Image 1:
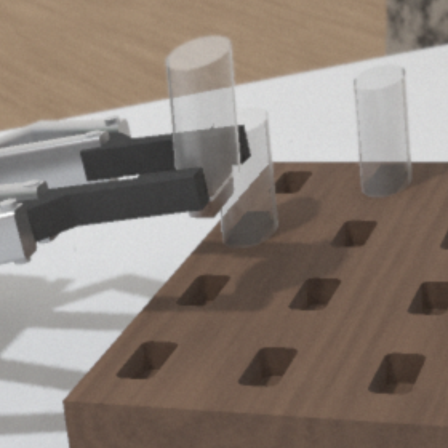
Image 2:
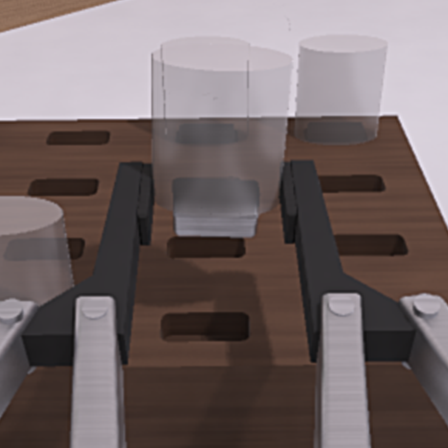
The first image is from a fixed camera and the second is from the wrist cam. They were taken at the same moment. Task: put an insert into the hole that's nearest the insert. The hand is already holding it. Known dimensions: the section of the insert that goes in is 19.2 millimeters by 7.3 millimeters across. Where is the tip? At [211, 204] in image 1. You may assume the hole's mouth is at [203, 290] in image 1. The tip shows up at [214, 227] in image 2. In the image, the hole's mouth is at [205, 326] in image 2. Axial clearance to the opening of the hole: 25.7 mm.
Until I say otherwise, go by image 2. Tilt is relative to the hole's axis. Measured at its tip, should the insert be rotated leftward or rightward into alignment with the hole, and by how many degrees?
Rightward, 2.8°

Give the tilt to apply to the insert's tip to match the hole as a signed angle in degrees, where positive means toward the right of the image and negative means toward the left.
+2.8°

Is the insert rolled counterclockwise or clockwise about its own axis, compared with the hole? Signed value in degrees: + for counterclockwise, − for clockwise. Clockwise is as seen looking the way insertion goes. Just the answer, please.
0.0

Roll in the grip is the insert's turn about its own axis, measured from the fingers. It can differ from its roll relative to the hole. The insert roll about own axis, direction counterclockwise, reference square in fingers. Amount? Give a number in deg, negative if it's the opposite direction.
0.1

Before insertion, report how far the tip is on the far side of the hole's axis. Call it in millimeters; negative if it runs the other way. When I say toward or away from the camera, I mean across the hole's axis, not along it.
5.8

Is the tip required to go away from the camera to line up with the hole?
No

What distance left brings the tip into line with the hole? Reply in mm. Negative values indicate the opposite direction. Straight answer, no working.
2.8

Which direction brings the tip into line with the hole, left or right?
Left

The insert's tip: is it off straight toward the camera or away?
Toward, by 2.1°.

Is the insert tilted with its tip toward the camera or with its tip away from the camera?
It's tilted 2.1° with its tip toward the camera.
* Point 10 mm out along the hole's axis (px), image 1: [200, 255]
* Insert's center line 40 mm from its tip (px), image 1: [199, 60]
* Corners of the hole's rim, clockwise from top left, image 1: [198, 274], [233, 275], [208, 306], [173, 305]
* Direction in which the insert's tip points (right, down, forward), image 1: [0.11, 0.93, 0.36]
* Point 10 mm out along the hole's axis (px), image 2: [204, 295]
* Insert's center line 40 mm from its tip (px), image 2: [222, 66]
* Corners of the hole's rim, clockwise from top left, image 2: [161, 312], [249, 311], [251, 341], [159, 342]
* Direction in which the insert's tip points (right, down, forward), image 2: [-0.04, 0.86, 0.50]
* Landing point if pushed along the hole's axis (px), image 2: [216, 309]
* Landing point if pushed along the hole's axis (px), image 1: [221, 294]
